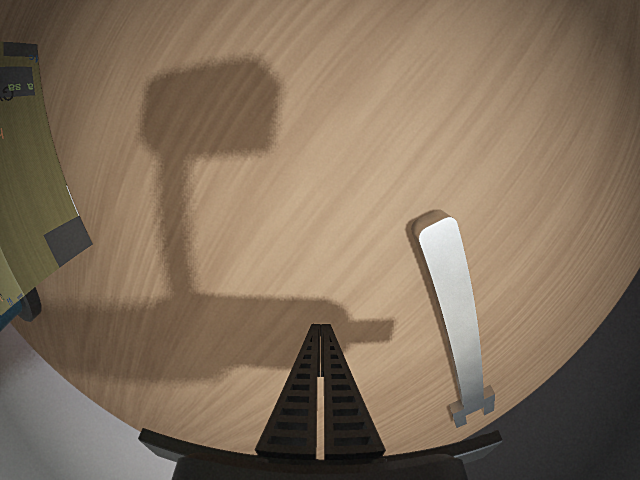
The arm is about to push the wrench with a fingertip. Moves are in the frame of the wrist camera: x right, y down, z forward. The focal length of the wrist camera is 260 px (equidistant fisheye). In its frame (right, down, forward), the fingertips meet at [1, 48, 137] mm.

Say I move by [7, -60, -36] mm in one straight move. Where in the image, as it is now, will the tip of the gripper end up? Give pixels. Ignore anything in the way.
[339, 207]

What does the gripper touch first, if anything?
Nothing

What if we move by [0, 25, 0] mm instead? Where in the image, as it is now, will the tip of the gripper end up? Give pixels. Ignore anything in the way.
[320, 366]

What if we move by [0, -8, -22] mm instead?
[321, 326]

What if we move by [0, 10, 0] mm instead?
[320, 343]

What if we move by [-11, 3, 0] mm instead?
[301, 331]
